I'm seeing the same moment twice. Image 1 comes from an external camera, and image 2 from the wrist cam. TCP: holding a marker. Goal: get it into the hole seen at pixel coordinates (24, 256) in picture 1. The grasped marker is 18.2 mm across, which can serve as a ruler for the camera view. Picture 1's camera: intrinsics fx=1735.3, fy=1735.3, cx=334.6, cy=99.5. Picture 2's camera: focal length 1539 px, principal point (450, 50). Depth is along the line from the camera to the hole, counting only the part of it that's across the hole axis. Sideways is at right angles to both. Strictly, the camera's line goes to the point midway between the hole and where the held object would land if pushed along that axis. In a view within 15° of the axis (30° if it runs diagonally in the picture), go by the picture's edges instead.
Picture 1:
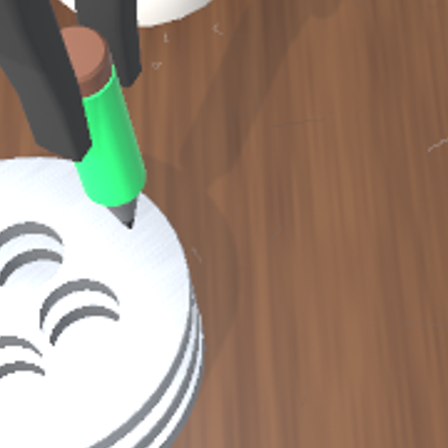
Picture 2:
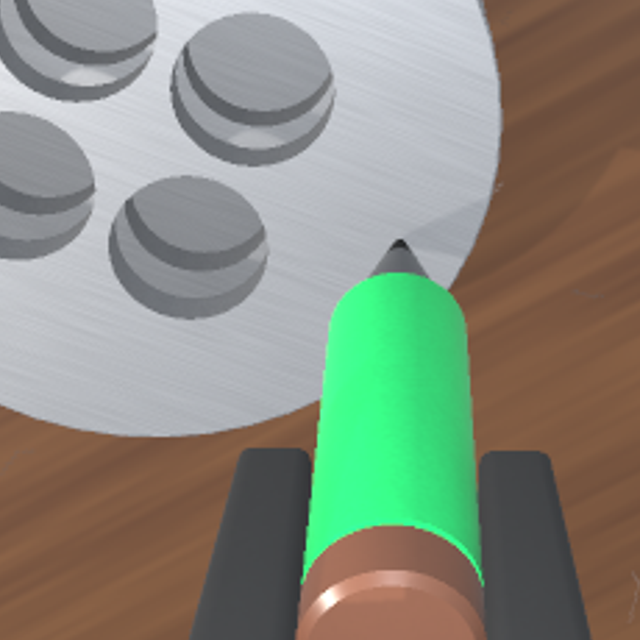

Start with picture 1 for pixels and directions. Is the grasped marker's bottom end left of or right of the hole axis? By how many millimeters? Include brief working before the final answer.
Leading end at (129, 226), hole at (24, 256)
Gap along the axis ≈ 1.2 mm
Pushed straight in, it lands at (130, 228)
Its miss has a component of 109.2 px right
Scale that way ≈ 3.41 px/mm
Offset = 109.2 / 3.41 = 32.0 mm
Final answer: Right, 32.0 mm
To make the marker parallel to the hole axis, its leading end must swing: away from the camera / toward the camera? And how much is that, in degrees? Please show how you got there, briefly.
If it were straight, the marker would be seen about 32° from end-on
It's seen about 31° from end-on
Its tail end leans 32 - 31 = 1° toward the camera, so its leading end points away from the camera
Final answer: Toward, 1°
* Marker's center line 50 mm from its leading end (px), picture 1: (100, 135)
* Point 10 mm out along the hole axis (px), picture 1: (17, 238)
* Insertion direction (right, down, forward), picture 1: [0.05, 0.58, 0.82]
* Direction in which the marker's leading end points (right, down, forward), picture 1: [0.07, 0.55, 0.83]
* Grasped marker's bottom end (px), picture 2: (399, 244)
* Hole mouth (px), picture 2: (252, 90)
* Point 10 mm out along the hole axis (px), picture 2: (247, 115)
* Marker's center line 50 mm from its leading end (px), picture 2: (395, 428)
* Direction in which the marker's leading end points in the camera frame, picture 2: [-0.02, -0.32, 0.95]
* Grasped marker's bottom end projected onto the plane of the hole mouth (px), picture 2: (399, 241)
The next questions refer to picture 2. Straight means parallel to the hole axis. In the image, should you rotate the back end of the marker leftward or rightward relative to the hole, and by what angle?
Rightward, 2°
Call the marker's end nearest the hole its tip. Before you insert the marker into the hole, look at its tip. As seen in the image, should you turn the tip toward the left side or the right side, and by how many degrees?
The left side, 2 degrees
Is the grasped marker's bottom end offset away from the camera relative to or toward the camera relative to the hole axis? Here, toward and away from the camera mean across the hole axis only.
Away
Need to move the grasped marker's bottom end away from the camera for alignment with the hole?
No
